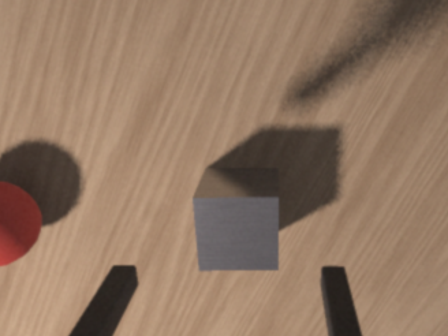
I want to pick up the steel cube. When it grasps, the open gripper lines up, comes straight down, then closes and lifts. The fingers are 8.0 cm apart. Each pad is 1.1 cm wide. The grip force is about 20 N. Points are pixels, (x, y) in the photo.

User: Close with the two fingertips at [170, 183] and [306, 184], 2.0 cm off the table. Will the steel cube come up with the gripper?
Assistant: Yes
